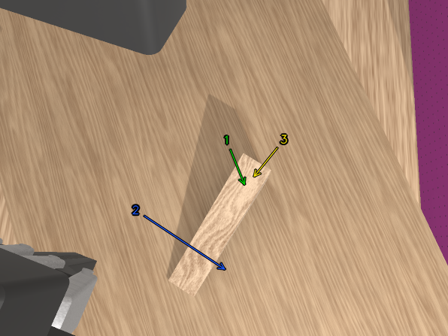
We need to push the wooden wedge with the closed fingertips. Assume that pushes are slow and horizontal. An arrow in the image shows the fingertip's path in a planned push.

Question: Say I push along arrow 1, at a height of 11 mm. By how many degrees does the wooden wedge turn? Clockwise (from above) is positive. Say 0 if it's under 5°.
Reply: 19

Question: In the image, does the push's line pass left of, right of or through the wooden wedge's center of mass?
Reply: Right of it

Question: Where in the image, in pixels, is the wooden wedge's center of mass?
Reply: [229, 210]

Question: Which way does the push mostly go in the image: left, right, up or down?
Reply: down

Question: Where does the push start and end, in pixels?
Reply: From [230, 149] to [244, 184]
